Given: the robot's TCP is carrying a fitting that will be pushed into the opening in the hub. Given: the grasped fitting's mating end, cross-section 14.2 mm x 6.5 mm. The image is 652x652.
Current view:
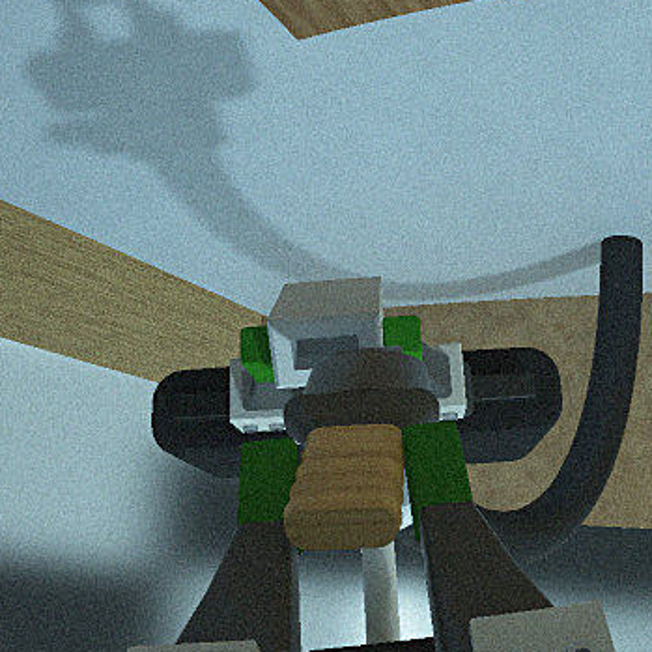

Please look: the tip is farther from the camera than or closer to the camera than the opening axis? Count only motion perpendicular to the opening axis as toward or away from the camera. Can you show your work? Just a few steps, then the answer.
Tip at [371, 359], opening at [325, 352]
Gap along the axis ≈ 5.3 mm
Pushed straight in, it lands at [371, 350]
Its miss has a component of 7.9 px closer to the camera
Scale that way ≈ 4.15 px/mm
Offset = 7.9 / 4.15 = 1.9 mm
Answer: Closer
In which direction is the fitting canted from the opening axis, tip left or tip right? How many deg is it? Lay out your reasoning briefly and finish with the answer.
Tip at [371, 359]
50 mm back along its center line: [350, 472]
If it were straight, that would be at [365, 472]
The difference has a component of 14.4 px left
At about 6.34 px/mm, that's 14.4 / 6.34 = 2.3 mm
Its tail end leans asin(2.3 / 50) = 3° that way, so its tip points right
Answer: Right, 3 degrees
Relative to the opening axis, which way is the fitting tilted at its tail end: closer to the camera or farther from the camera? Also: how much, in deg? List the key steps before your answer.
Tip at [371, 359]
50 mm back along its center line: [350, 472]
If it were straight, that would be at [365, 472]
The difference has a component of 2.6 px farther from the camera
At about 5.51 px/mm, that's 2.6 / 5.51 = 0.5 mm
Its tail end leans asin(0.5 / 50) = 1° that way, so its tip points closer to the camera
Answer: Farther, 1 degree
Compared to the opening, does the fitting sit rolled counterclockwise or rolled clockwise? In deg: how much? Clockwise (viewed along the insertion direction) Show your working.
Across its tip, its midline runs from [343, 361] to [398, 357]
Matched to the opening, that would run from [343, 360] to [398, 357]
So it's rolled about 1° counterclockwise
Answer: Counterclockwise, 1 degree
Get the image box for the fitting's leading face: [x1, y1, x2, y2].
[342, 345, 399, 372]
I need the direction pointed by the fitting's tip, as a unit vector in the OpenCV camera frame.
[0.07, -0.42, 0.91]
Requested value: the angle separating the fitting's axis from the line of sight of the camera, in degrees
21 degrees
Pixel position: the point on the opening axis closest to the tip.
[323, 361]
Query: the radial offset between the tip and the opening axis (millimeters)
10.4 mm
